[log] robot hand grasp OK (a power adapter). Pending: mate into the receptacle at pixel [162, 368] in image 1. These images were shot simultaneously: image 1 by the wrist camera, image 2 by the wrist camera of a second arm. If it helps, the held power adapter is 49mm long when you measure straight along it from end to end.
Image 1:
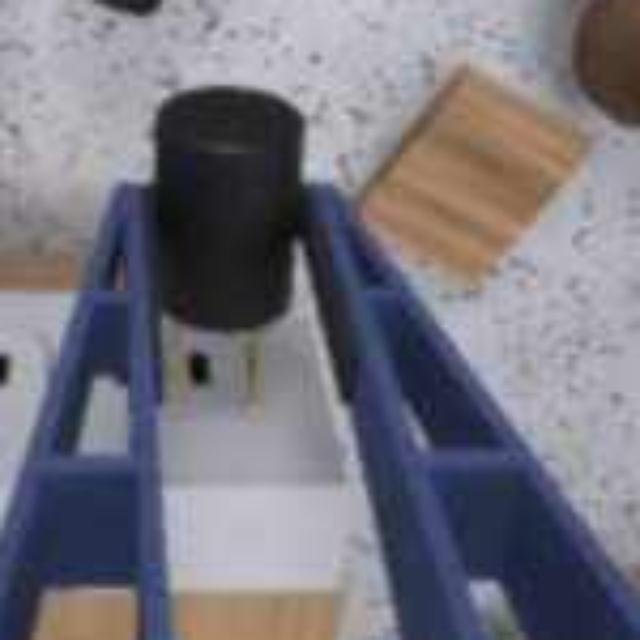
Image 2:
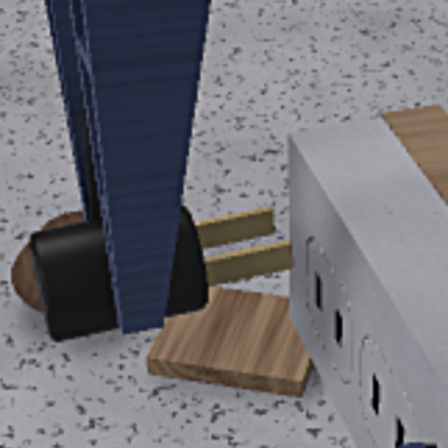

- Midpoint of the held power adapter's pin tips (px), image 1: (215, 394)
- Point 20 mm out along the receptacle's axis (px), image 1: (165, 271)
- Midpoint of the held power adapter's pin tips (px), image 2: (282, 236)
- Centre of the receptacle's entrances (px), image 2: (328, 310)
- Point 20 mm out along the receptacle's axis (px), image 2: (236, 329)
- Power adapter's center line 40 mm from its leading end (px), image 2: (87, 278)
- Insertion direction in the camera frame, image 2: [0.93, -0.17, 0.32]
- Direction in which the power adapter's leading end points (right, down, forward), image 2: [0.94, -0.20, 0.29]
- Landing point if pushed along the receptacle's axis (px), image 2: (317, 230)
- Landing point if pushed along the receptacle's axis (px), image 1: (213, 431)
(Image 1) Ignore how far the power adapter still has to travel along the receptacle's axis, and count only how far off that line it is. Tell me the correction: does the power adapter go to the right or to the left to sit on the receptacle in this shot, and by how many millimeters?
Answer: To the left, 9 millimeters
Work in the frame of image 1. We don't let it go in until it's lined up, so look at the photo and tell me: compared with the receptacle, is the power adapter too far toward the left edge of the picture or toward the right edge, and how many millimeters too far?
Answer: Toward the right edge, 9 mm
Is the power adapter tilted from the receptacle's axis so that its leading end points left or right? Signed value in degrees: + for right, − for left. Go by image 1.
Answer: 0
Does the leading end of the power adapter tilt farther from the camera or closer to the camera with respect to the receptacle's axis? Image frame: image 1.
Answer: Closer
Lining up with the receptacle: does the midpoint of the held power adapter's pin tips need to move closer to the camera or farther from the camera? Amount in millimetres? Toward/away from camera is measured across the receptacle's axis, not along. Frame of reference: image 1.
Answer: Farther, 15 mm
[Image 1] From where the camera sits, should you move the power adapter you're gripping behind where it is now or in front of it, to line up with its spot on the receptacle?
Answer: Behind
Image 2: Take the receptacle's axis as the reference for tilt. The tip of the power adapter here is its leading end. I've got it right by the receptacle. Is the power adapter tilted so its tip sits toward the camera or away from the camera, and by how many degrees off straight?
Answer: Tip toward the camera, 2°
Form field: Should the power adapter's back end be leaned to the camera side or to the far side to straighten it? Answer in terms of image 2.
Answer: The back end should be leaned 2° to the camera side.
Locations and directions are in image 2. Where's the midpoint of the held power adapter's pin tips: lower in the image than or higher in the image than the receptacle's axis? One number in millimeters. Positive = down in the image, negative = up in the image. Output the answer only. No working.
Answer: -17
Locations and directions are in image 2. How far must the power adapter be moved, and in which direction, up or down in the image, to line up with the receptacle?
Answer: 17 mm down
